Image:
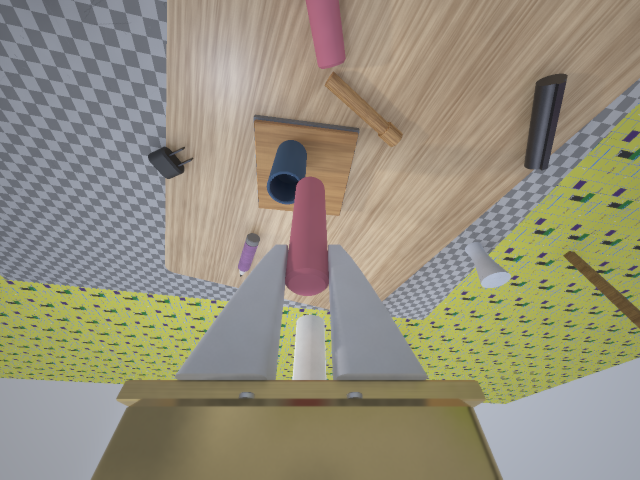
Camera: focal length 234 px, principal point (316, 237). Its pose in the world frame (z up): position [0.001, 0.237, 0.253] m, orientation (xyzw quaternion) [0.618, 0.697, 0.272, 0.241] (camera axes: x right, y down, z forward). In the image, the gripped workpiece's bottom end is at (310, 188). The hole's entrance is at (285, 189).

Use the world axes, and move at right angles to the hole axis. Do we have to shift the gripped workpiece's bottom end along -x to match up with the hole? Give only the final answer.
No
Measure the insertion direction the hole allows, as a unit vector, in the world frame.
[0.00, 0.00, -1.00]
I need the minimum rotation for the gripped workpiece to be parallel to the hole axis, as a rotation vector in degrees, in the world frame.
[0, 0, 0]
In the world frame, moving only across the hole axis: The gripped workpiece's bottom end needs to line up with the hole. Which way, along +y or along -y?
-y
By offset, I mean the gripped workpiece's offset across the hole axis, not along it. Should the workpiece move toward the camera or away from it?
away
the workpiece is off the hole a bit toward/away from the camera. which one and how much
toward, 4 mm
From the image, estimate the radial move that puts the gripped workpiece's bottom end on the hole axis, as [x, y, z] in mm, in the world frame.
[3.8, -20.3, 0.0]
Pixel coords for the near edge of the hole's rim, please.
(286, 174)
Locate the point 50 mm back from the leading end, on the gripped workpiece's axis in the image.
(309, 227)
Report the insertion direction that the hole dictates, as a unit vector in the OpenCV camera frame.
[0.00, -0.68, 0.74]
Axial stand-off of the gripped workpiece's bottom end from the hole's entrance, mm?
1 mm
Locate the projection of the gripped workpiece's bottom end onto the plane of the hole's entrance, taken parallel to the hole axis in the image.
(310, 187)
